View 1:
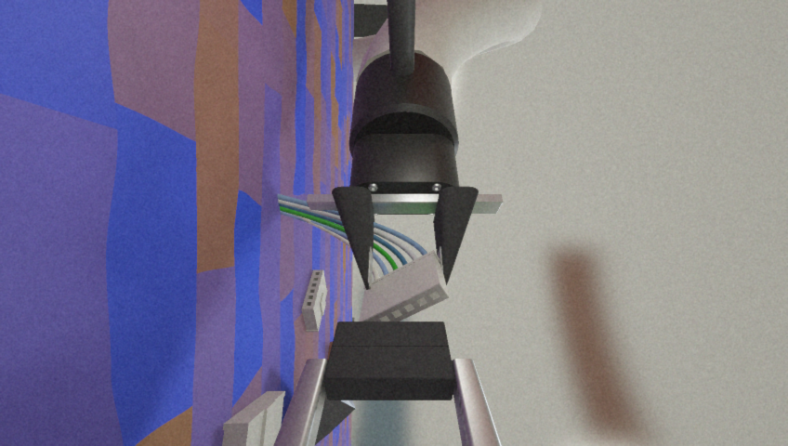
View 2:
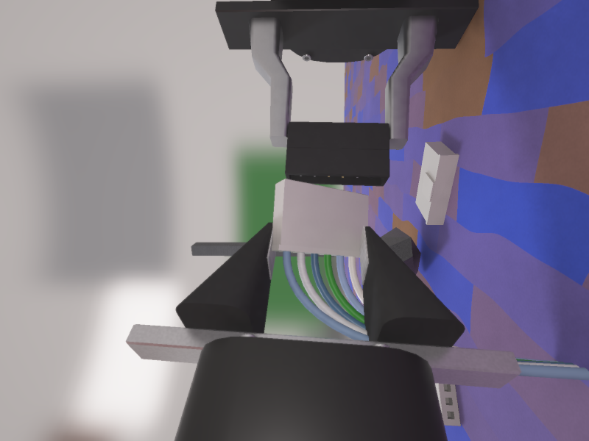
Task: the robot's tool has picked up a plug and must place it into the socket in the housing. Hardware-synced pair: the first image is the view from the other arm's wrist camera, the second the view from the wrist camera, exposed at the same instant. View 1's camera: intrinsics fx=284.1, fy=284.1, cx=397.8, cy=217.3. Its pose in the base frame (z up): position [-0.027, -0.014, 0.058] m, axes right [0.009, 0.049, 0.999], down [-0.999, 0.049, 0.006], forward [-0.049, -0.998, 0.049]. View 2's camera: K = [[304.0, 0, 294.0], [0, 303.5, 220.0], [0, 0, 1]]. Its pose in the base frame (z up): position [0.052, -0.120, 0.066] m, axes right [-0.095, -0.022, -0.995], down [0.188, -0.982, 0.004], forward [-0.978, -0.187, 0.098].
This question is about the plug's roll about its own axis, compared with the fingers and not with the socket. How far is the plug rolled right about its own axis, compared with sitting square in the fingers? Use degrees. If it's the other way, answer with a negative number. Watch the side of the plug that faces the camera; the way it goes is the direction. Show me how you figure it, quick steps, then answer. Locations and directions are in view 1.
Across its leading end, its midline runs from [364, 329] to [444, 290]
Square in the fingers, that would run from [356, 310] to [449, 310]
So it's rolled about 31° left
=> -31

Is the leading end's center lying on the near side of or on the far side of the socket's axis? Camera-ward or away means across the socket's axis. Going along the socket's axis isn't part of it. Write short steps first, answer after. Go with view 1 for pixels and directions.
View 1: leading end at [403, 310], socket at [391, 331]
View 2: leading end at [323, 189], socket at [335, 180]
Let g be the gap along the axis, d the offset away from view 1's camera, and s the offset to the right in view 1
s ≈ 4.9 mm
In view 1 it looks 8.2 mm out along the axis: 0.75 g - 0.66 d + 0.02 s = 8.2
In view 2 it looks 3.7 mm out along the axis: 0.93 g + 0.36 d - 0.02 s = 3.7
Solving: g = 6.1 mm, d = -5.3 mm
=> Near side

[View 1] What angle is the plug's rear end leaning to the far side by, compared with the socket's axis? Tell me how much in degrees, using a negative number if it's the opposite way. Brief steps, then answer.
Leading end at [403, 310]
20 mm back along its center line: [402, 282]
If it were straight, that would be at [402, 279]
The difference has a component of 2.5 px to the far side
At about 1.64 px/mm, that's 2.5 / 1.64 = 1.5 mm
Its rear end leans asin(1.5 / 20) = 4° that way, so its leading end points to the near side
=> 4

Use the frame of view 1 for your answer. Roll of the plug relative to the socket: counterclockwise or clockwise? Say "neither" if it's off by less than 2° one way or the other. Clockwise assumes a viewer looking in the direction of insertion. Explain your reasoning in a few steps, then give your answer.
Across its leading end, its midline runs from [364, 329] to [444, 290]
Matched to the socket, that would run from [356, 310] to [449, 310]
So it's rolled about 31° clockwise
=> Clockwise

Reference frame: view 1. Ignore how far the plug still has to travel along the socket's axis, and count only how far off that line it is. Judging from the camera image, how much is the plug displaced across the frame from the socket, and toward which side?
4.9 mm toward the right
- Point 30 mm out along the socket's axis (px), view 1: [392, 283]
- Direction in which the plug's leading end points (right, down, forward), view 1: [0.00, 0.38, -0.92]
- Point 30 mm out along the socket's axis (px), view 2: [333, 250]
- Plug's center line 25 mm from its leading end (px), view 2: [321, 251]
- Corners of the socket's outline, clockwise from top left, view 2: [288, 174], [385, 177], [380, 185], [290, 182]
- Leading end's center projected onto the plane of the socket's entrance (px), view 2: [324, 175]
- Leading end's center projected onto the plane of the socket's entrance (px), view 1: [403, 322]

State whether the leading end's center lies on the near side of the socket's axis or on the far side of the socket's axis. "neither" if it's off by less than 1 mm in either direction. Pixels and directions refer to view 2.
Near side
